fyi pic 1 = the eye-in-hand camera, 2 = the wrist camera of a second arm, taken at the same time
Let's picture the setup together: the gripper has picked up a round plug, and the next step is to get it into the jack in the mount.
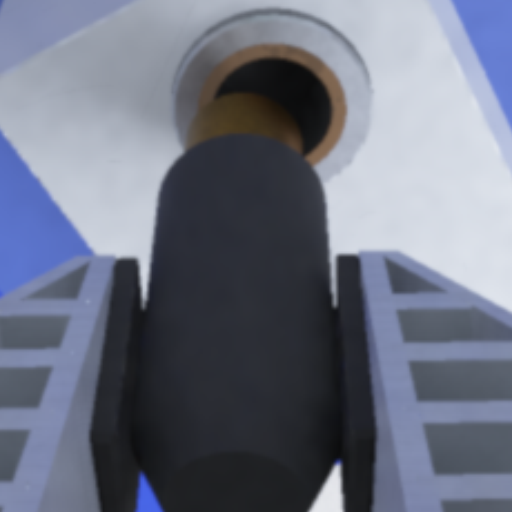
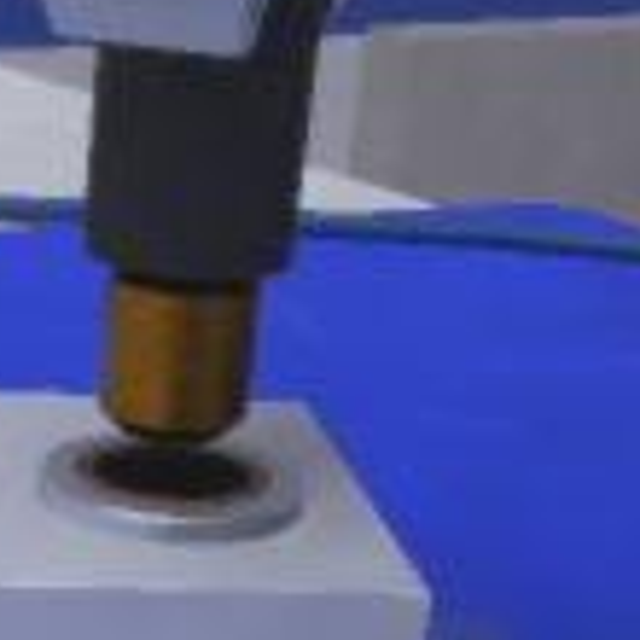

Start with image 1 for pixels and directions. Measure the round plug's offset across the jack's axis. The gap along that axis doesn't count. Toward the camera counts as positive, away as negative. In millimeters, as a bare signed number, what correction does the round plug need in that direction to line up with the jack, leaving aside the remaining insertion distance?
1.5
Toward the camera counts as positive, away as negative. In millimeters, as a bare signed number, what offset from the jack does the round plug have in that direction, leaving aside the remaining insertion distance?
-1.5
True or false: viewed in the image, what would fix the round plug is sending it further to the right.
True
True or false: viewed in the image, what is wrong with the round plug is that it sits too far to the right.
False
